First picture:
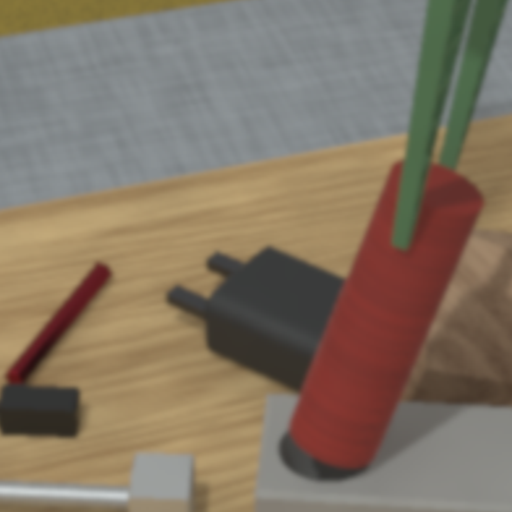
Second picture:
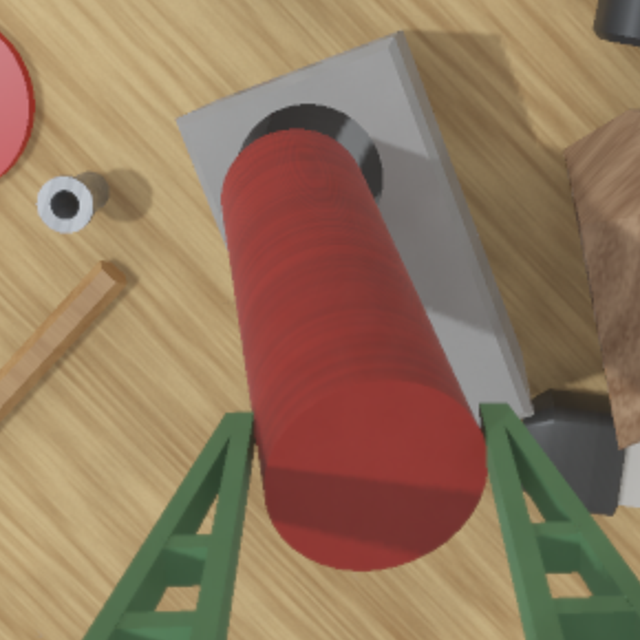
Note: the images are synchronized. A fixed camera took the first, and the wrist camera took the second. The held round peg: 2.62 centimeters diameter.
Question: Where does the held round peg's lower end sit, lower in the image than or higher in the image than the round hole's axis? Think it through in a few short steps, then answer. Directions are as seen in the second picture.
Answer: Tip at (293, 197), round hole at (308, 178)
Gap along the axis ≈ 6.7 mm
Pushed straight in, it lands at (298, 191)
Its miss has a component of 13.3 px down in the image
Scale that way ≈ 5.3 px/mm
Offset = 13.3 / 5.3 = 2.5 mm
So: Lower
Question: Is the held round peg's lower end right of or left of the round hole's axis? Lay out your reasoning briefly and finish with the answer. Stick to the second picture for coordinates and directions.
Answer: Tip at (293, 197), round hole at (308, 178)
Gap along the axis ≈ 6.7 mm
Pushed straight in, it lands at (298, 191)
Its miss has a component of 10.4 px left
Scale that way ≈ 5.34 px/mm
Offset = 10.4 / 5.34 = 1.9 mm
So: Left
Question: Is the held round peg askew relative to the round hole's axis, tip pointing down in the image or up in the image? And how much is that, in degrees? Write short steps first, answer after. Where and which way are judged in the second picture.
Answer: Tip at (293, 197)
50 mm back along its center line: (334, 335)
If it were straight, that would be at (245, 261)
The difference has a component of 77.2 px down in the image
At about 6.97 px/mm, that's 77.2 / 6.97 = 11.1 mm
Its tail end leans asin(11.1 / 50) = 13° that way, so its tip points up in the image
So: Up, 13 deg
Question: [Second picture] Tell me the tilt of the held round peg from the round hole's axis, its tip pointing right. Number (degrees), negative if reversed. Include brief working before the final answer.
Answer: Tip at (293, 197)
50 mm back along its center line: (334, 335)
If it were straight, that would be at (245, 261)
The difference has a component of 86.0 px right
At about 7.13 px/mm, that's 86.0 / 7.13 = 12.1 mm
Its tail end leans asin(12.1 / 50) = 14° that way, so its tip points left
So: -14
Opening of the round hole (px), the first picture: (327, 449)
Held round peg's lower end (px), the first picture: (333, 438)
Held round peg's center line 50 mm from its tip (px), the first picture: (393, 291)
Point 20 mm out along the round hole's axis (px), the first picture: (328, 395)
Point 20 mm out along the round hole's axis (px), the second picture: (294, 196)
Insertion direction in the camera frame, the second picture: [0.08, -0.16, 0.98]
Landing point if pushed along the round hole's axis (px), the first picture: (332, 455)
